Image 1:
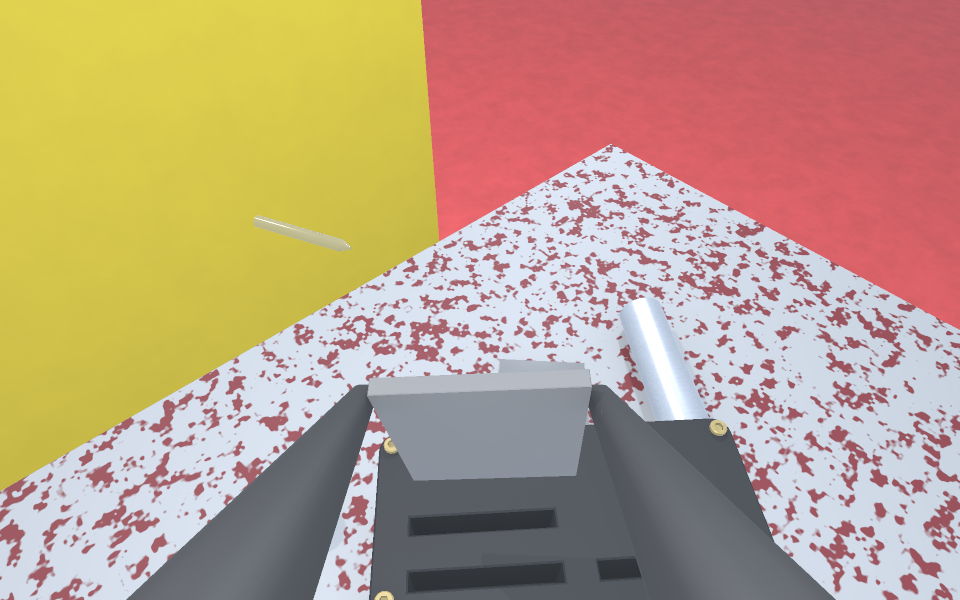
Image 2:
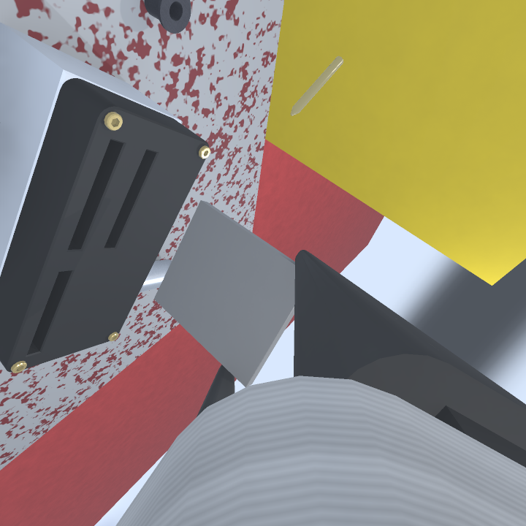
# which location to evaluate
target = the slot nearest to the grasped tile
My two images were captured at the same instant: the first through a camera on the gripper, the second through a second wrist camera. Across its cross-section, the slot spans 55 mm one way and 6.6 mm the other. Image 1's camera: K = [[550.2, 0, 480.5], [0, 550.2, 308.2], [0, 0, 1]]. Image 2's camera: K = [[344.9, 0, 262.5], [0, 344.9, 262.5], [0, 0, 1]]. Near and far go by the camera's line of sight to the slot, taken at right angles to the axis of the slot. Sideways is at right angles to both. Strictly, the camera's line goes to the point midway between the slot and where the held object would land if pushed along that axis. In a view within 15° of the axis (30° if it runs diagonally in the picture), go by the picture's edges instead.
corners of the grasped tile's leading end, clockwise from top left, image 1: (414, 466), (574, 461), (576, 475), (413, 480)

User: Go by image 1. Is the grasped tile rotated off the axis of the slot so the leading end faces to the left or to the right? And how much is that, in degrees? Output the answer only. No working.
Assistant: 4.4° right

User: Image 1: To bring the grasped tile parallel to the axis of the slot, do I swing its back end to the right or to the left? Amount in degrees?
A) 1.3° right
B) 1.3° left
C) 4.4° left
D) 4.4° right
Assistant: D
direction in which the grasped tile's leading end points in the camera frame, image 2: [-0.73, -0.53, 0.43]
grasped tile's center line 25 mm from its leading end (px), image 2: (215, 281)
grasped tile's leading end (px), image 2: (179, 251)
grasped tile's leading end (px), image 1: (494, 471)

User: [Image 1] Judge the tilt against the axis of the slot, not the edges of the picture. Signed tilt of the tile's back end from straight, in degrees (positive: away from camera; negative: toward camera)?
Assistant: -5.8°
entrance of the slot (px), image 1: (483, 521)
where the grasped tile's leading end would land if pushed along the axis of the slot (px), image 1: (492, 512)
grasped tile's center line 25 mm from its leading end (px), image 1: (488, 442)
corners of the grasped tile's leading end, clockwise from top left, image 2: (200, 199), (207, 201), (161, 298), (153, 298)
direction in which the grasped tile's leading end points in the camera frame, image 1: [0.08, 0.58, 0.81]

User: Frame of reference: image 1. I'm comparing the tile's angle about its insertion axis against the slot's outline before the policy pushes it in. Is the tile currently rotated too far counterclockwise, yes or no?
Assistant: No.
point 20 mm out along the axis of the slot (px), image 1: (483, 500)
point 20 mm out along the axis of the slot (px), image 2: (156, 225)
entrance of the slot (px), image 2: (130, 202)
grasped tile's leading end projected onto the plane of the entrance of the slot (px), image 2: (132, 209)

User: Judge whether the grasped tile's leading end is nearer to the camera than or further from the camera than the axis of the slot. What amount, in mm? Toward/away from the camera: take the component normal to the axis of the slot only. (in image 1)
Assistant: 3.6 mm further

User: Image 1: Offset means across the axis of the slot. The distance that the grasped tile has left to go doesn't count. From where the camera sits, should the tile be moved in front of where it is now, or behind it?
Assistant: in front

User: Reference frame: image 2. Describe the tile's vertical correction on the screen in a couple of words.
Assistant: Move it up

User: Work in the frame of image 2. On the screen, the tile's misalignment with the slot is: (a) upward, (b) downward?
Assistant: (b) downward
